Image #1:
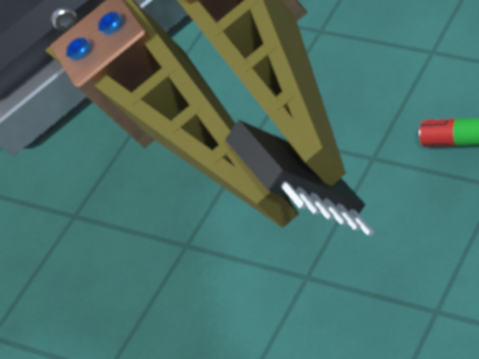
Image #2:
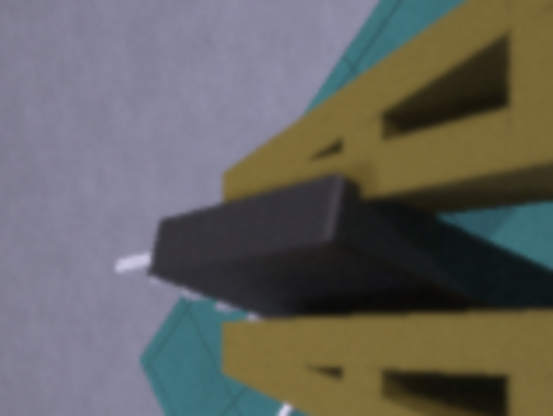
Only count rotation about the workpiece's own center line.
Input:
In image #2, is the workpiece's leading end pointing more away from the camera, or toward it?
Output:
Away
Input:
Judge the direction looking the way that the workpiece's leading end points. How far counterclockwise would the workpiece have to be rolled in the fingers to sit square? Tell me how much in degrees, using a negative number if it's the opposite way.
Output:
17
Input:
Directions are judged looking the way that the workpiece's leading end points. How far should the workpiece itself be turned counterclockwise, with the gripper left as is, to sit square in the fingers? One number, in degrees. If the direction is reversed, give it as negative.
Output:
17
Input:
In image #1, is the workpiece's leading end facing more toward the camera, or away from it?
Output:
Toward
